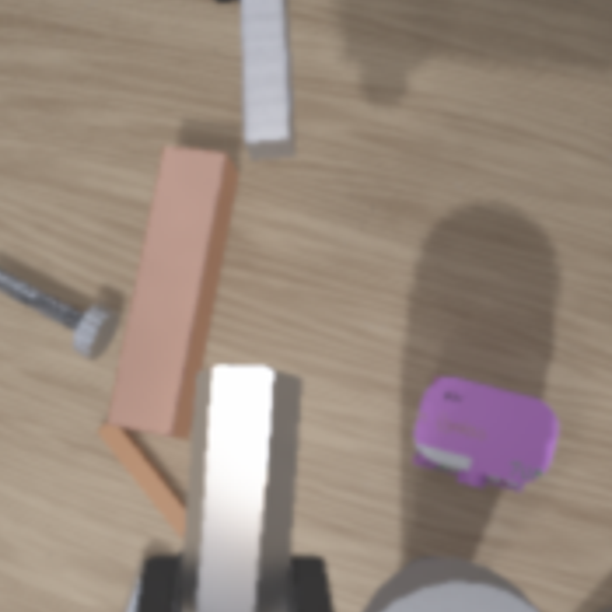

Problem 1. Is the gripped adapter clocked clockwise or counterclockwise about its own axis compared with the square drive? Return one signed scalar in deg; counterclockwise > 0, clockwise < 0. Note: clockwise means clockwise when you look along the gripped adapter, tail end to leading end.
-3

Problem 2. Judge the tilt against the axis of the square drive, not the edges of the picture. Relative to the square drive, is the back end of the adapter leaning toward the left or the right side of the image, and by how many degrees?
Toward the left side, 5 degrees

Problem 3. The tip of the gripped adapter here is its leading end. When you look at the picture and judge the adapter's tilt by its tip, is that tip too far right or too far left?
The tip is too far right.

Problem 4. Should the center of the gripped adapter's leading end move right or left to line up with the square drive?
right

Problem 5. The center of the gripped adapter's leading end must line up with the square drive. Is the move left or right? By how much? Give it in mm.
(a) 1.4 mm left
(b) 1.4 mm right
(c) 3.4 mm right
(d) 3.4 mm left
c

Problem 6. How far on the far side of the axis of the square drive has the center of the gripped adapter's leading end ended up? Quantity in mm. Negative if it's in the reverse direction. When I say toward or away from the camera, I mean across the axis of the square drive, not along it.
-1.0

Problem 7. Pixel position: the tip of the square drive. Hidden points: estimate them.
(270, 149)

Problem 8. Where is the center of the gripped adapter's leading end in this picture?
(249, 374)

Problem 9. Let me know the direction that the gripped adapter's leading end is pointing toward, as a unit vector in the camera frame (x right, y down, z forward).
[0.07, -0.98, 0.20]

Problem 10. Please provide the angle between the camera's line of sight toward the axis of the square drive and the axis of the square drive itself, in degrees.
66°

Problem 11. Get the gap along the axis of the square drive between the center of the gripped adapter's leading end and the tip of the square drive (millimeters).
31.4 mm

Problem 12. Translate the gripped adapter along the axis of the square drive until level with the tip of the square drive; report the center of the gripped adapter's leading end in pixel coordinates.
(245, 146)

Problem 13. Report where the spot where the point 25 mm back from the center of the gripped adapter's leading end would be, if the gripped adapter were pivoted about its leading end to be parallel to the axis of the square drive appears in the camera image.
(251, 572)
